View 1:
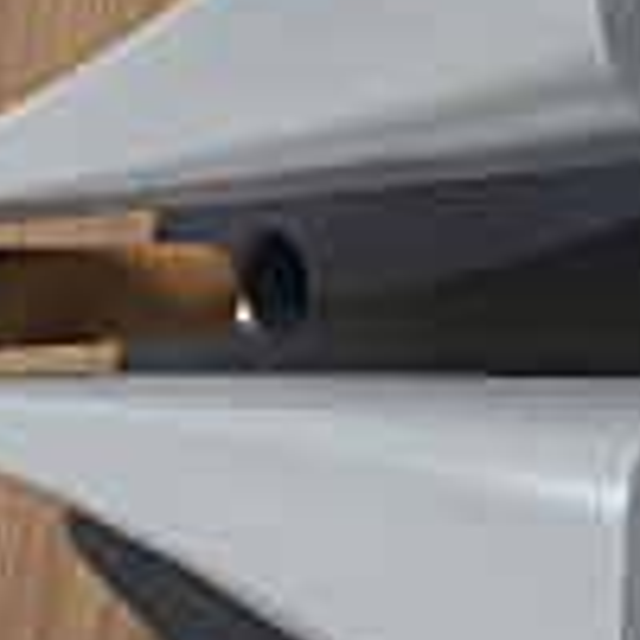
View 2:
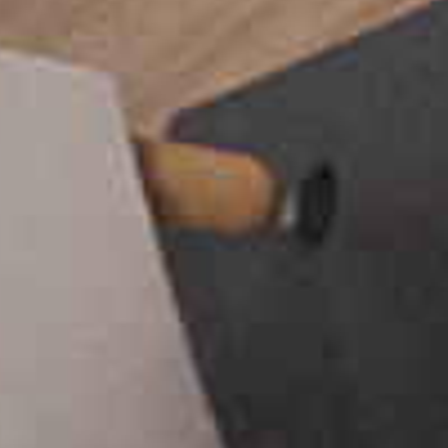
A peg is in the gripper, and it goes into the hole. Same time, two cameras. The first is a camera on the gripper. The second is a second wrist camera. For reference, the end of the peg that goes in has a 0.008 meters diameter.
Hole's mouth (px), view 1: [268, 285]
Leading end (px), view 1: [228, 288]
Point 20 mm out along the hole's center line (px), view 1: [89, 293]
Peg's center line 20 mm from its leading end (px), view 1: [42, 296]
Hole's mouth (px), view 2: [309, 206]
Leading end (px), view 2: [269, 200]
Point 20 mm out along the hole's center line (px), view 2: [130, 176]
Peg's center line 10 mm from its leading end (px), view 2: [180, 186]
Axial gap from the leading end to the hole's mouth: 4.7 mm
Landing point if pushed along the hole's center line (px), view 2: [309, 206]
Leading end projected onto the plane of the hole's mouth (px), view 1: [268, 286]
